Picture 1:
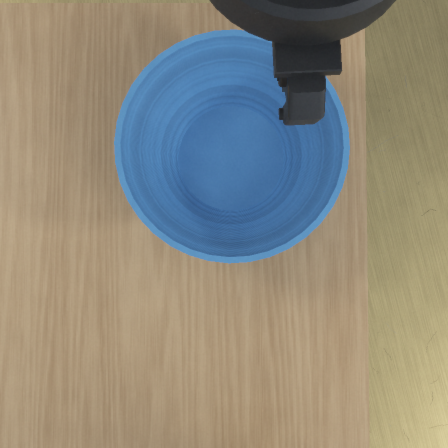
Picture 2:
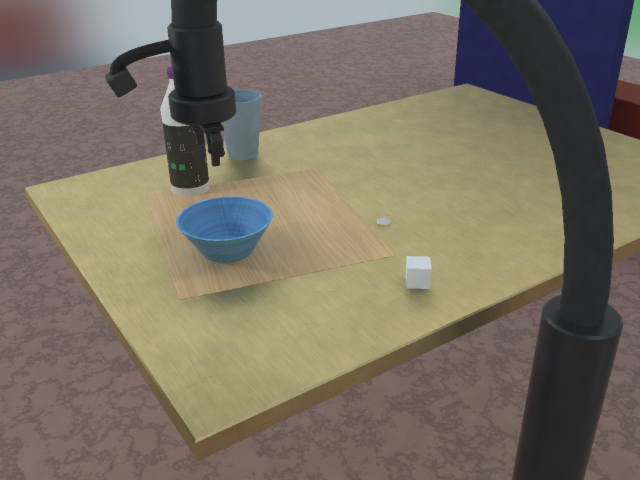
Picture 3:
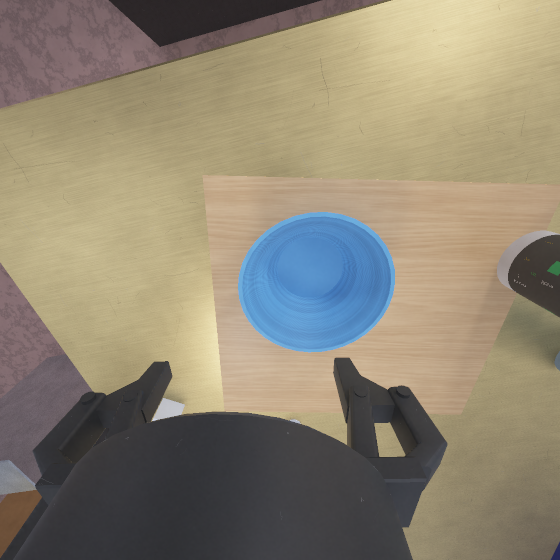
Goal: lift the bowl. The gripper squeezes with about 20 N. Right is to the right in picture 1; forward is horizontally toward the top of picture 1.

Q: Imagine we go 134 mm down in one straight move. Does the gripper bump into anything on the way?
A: No.
